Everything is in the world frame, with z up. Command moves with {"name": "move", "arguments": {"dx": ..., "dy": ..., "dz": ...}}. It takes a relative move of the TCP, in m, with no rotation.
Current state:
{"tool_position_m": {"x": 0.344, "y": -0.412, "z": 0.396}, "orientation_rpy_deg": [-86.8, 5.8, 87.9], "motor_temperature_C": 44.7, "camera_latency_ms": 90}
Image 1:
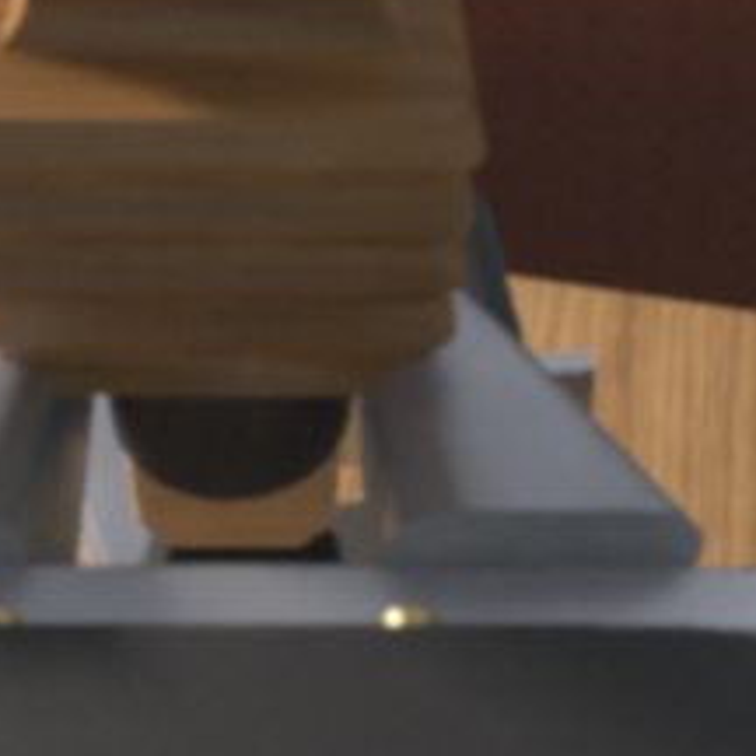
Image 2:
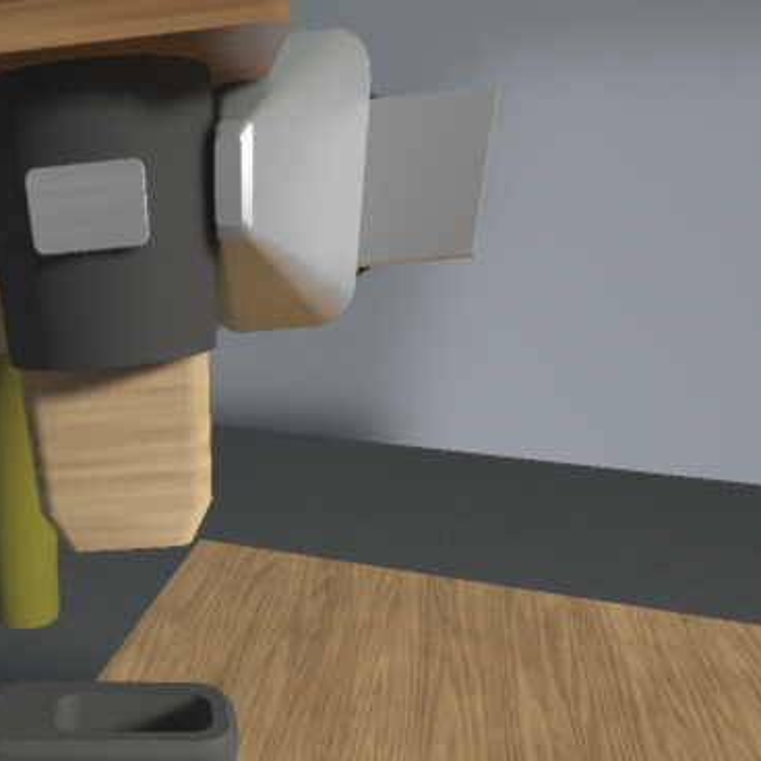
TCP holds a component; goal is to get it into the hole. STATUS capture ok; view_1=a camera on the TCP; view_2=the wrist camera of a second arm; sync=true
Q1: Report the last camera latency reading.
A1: 90 ms
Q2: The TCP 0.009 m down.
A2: {"name": "move", "arguments": {"dx": 0.000, "dy": 0.000, "dz": -0.009}}
